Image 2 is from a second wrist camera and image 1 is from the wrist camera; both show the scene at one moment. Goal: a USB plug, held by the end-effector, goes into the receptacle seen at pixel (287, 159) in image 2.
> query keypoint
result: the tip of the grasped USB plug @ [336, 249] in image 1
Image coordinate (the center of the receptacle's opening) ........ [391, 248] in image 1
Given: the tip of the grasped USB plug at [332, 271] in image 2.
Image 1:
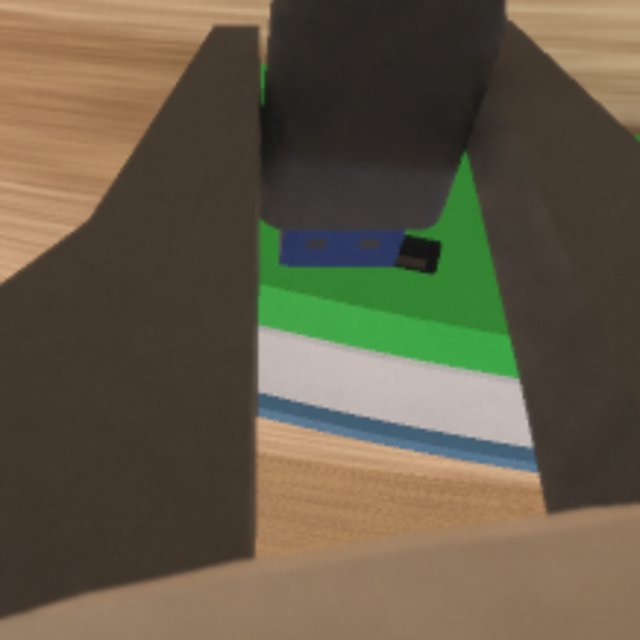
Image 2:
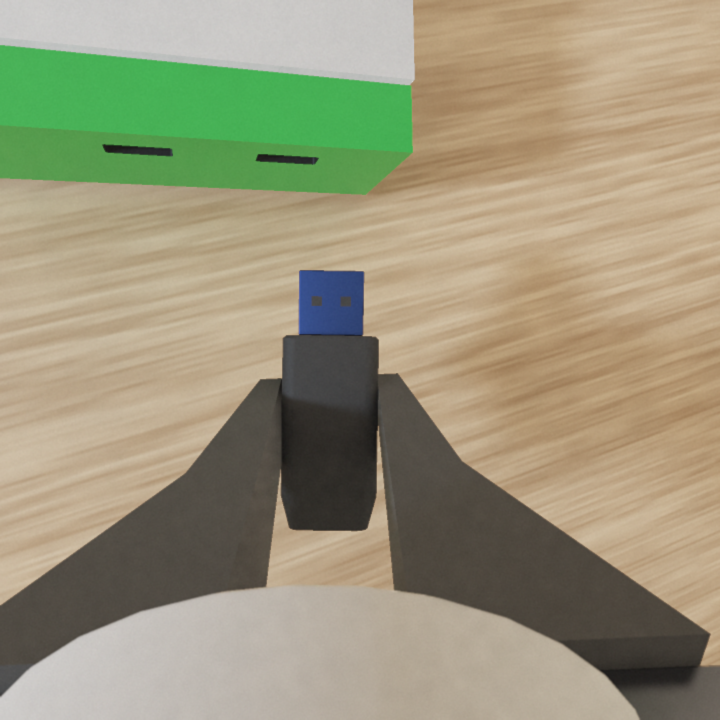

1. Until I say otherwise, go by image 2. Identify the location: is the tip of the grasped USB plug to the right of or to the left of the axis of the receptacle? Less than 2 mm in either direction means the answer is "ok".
right
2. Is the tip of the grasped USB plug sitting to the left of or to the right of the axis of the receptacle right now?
right
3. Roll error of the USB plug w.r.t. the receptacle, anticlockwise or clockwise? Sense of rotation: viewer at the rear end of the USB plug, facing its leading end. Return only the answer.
anticlockwise
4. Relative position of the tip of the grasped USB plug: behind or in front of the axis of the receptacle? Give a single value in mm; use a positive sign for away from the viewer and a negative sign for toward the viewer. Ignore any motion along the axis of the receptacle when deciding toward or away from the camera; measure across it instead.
-13.2
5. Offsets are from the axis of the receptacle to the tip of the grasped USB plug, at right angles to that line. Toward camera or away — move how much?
13.2 mm away from the camera.
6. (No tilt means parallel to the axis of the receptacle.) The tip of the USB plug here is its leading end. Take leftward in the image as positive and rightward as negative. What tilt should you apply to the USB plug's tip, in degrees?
2°
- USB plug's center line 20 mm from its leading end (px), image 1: [358, 150]
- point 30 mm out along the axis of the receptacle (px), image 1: [418, 123]
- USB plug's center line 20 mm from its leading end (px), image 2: [330, 378]
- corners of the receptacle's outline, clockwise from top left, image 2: [257, 153], [319, 157], [314, 164], [255, 161]
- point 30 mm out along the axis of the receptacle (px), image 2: [291, 304]
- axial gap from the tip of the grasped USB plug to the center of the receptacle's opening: 24.9 mm
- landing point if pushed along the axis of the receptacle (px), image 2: [328, 137]
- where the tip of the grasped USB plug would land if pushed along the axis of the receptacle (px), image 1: [323, 338]
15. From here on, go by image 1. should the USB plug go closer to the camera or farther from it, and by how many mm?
farther from the camera, 14.2 mm
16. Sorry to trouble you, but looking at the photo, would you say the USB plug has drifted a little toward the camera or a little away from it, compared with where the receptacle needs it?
toward
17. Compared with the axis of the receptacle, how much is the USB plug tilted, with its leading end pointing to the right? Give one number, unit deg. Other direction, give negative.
-2
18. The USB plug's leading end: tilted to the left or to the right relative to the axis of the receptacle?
left
